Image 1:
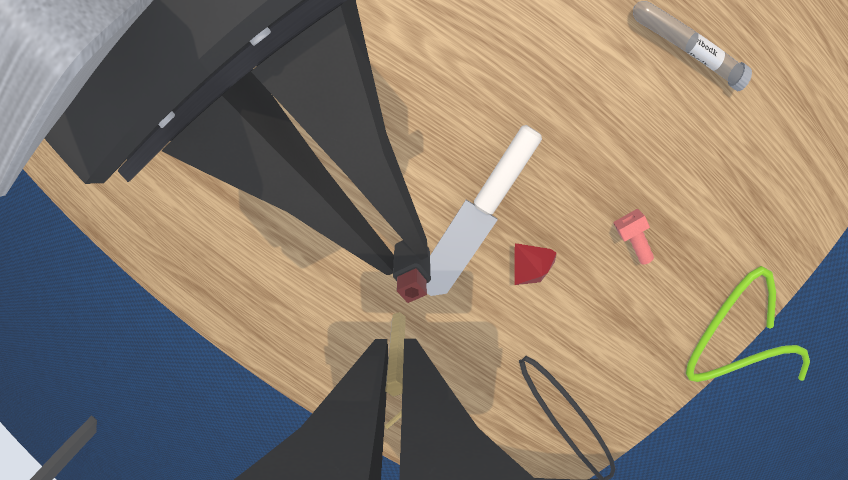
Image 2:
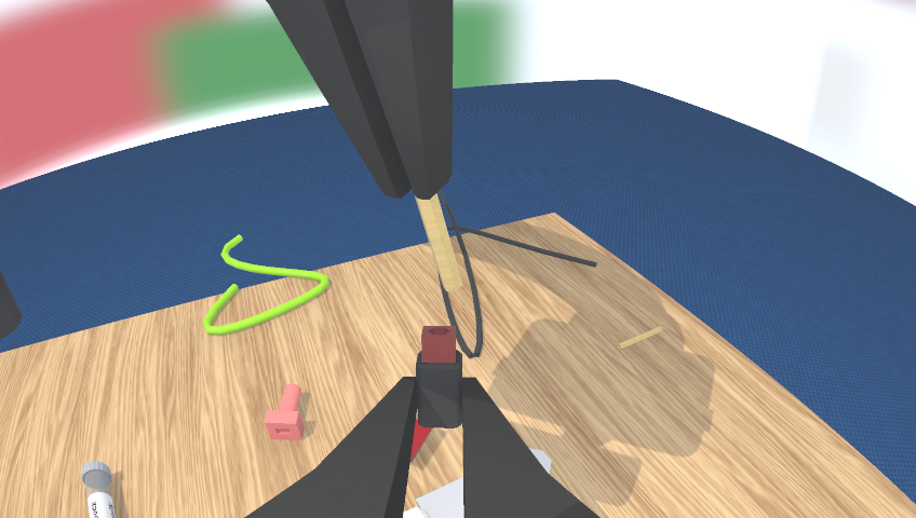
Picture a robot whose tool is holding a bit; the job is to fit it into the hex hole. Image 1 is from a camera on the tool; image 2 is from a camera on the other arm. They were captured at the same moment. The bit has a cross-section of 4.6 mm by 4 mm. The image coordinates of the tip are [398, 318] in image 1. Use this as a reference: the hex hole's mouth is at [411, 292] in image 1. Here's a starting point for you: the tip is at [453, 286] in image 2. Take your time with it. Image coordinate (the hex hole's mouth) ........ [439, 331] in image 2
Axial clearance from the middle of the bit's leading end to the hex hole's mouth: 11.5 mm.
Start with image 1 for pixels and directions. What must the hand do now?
Tilt the bit's back end 25° to the far side, pivoting on its tip. Roll it 12° counterclockwise, as seen from its back end. Move the bit 4.0 mm right. Then guide it straight in.
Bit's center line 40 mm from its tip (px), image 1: [394, 387]
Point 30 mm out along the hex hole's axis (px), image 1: [411, 367]
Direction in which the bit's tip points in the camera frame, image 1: [-0.03, -0.23, 0.97]
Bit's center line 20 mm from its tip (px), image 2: [429, 207]
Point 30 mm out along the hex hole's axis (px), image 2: [437, 201]
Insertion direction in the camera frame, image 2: [0.00, 0.98, 0.22]
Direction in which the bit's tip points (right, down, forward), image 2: [0.23, 0.81, 0.54]
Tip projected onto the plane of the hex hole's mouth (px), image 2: [453, 334]
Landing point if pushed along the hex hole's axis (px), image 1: [399, 292]
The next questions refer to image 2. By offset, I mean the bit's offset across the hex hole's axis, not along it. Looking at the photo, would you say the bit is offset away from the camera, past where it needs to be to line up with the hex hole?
No
